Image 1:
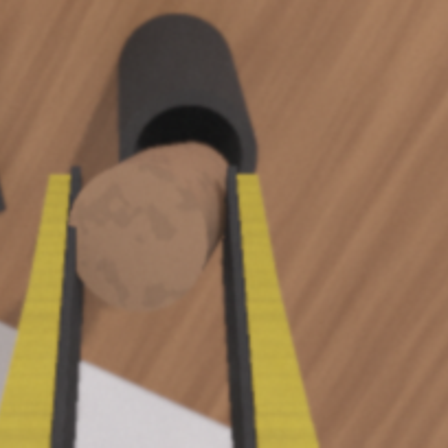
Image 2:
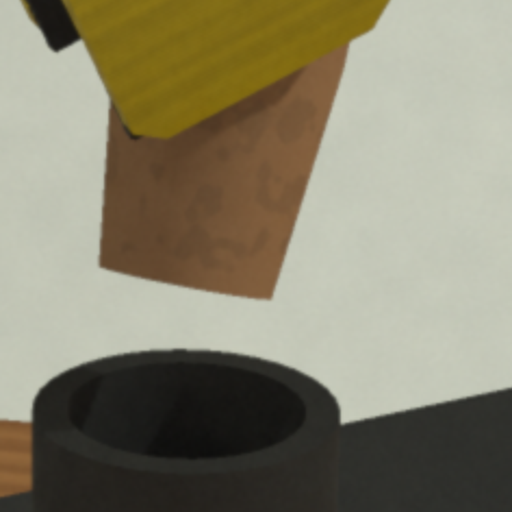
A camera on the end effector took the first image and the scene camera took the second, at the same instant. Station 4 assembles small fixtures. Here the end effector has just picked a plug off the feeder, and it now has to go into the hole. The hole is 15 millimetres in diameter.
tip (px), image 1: (192, 185)
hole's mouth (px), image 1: (188, 155)
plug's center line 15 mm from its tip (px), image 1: (166, 209)
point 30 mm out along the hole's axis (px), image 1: (204, 270)
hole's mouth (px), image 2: (186, 409)
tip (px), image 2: (185, 282)
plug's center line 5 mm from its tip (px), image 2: (200, 202)
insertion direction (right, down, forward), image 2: [-0.04, 0.91, 0.42]
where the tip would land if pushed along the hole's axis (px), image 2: (182, 410)
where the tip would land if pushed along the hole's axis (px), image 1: (188, 157)

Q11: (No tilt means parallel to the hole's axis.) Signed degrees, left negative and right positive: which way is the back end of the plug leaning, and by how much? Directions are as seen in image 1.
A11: -13.0°

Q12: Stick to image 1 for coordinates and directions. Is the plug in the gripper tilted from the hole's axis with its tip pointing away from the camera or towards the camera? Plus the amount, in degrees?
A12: 17.4 degrees away

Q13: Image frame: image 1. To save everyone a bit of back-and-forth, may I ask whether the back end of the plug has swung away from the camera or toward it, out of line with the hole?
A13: Toward
